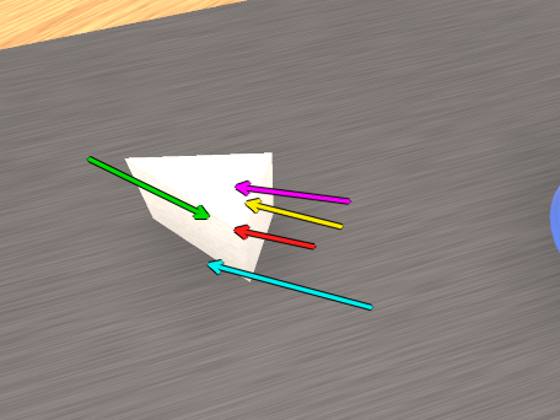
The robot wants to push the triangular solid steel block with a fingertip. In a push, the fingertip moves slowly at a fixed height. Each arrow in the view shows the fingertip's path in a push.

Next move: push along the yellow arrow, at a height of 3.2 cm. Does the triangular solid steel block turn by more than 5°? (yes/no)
no
